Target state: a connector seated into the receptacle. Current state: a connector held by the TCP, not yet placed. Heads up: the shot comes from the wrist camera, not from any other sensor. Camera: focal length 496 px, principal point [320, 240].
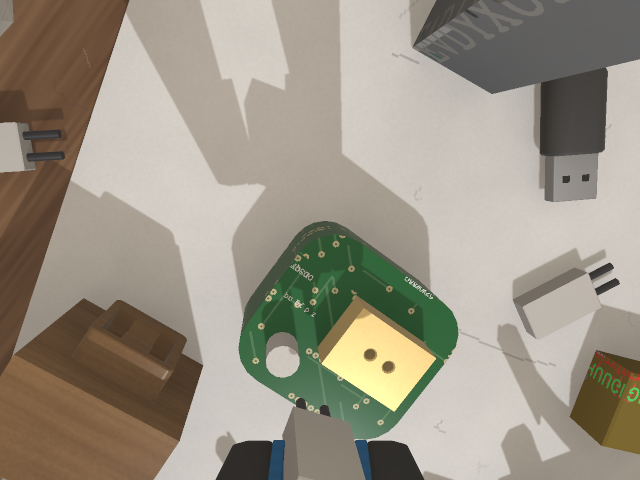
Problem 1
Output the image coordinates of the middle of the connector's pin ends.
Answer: [312, 405]
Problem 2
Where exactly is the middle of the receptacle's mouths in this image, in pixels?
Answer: [379, 361]
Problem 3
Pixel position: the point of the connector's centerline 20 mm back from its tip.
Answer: [322, 468]
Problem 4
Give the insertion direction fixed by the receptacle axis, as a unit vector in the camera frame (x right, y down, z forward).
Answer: [-0.09, -0.19, 0.98]
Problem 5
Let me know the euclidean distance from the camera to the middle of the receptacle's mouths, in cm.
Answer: 11.2 cm
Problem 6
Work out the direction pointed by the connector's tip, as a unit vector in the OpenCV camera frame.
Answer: [-0.09, -0.19, 0.98]
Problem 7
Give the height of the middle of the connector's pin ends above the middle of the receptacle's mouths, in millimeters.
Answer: 7.3 mm
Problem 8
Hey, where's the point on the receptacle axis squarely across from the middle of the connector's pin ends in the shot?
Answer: [387, 376]
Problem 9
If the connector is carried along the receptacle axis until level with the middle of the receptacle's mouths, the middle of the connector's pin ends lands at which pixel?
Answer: [309, 388]
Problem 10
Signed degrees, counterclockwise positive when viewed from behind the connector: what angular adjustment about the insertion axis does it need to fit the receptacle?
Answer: -16
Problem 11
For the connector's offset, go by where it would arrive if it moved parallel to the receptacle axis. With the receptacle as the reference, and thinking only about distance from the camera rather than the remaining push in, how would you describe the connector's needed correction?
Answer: Closer to the camera
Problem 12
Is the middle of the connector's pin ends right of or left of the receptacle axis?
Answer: Left
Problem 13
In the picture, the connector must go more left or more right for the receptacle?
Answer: More right
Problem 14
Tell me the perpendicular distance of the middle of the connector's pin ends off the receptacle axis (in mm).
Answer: 16.2 mm
